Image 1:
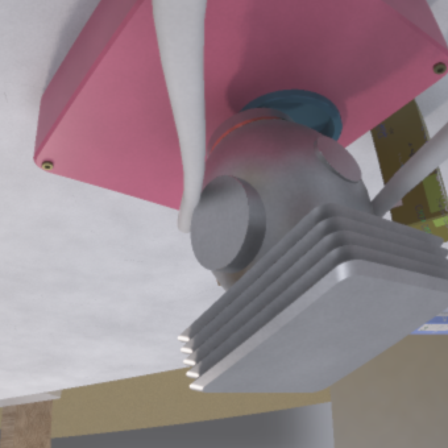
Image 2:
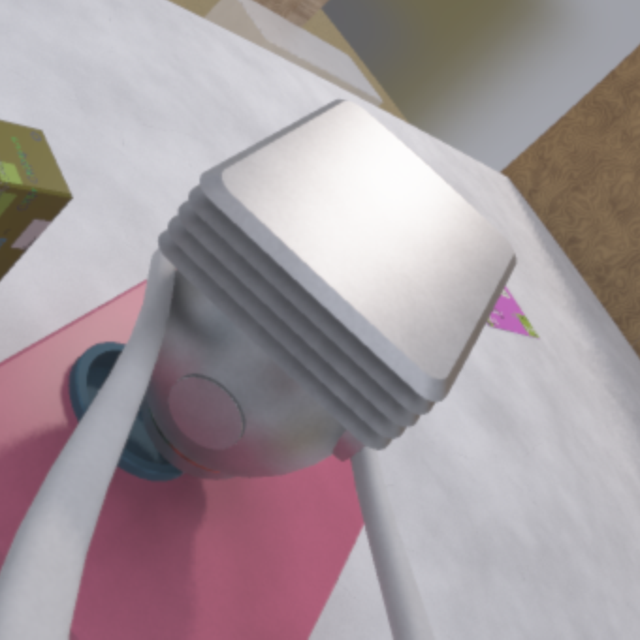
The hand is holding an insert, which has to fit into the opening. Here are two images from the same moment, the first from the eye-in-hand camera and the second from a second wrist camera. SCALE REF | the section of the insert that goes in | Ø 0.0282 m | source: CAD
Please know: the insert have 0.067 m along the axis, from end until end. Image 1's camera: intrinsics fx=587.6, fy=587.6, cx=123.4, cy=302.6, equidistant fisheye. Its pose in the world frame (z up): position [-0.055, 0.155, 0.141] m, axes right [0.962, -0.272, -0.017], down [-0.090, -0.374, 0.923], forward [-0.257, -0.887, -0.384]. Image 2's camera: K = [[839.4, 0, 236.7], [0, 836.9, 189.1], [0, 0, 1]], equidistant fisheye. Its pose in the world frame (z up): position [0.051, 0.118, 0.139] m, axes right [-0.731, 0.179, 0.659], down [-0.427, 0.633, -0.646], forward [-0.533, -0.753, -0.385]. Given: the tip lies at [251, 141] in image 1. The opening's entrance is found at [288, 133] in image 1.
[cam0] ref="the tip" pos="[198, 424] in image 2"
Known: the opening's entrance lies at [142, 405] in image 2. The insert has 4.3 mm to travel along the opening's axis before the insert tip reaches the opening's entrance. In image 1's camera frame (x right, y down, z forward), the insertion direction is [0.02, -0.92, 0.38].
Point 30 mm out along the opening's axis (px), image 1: [302, 219]
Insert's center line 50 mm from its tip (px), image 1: [309, 285]
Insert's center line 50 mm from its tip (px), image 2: [332, 281]
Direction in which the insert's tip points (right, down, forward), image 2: [-0.50, 0.68, 0.54]
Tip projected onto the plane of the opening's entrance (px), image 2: [186, 434]
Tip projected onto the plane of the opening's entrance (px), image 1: [250, 130]

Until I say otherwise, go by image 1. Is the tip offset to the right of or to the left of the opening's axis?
Left

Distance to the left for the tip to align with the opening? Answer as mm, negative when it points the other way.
-11

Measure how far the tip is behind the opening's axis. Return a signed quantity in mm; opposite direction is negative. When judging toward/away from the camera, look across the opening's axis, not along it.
-4

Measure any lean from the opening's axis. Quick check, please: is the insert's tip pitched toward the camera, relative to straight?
No

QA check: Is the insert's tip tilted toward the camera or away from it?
The tip is tilted 4° away from the camera.

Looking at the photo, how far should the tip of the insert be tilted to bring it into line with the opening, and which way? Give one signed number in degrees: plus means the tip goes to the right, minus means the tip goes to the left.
12°

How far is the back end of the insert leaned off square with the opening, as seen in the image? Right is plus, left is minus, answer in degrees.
12°

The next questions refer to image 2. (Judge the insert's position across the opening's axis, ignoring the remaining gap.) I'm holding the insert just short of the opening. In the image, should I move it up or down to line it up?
up

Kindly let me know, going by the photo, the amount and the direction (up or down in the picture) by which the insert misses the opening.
Down, 11 mm
